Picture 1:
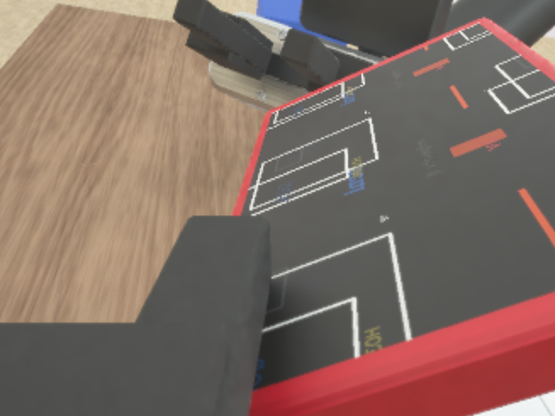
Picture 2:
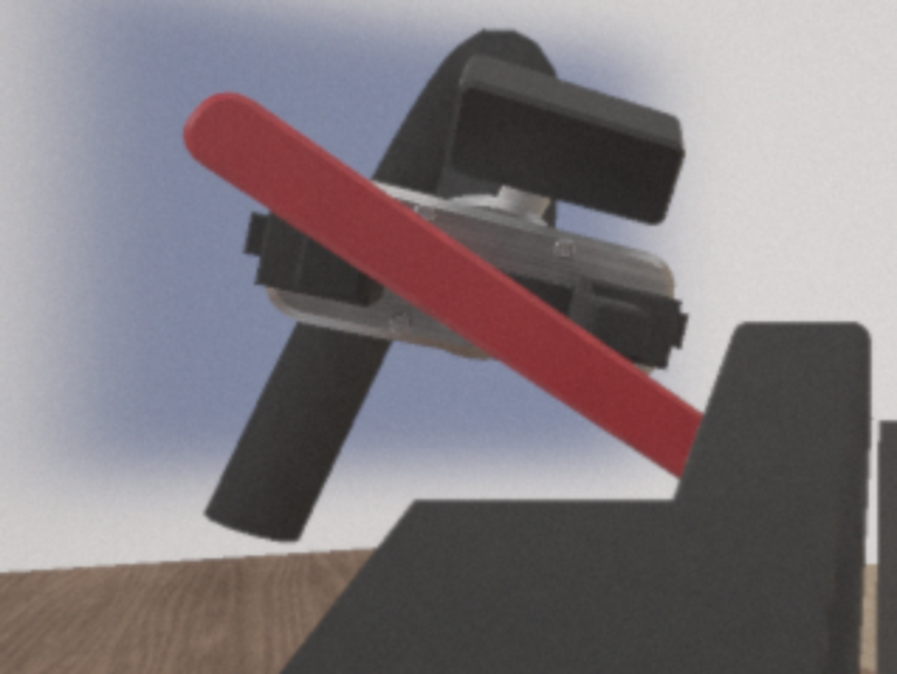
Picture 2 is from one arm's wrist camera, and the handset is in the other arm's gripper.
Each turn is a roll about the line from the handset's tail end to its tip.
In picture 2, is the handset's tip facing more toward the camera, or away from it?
toward
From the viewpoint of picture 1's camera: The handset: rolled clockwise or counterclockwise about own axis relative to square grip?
counterclockwise
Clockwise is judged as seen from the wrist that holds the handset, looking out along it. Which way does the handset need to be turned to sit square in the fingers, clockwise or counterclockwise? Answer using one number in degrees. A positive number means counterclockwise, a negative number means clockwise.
-23
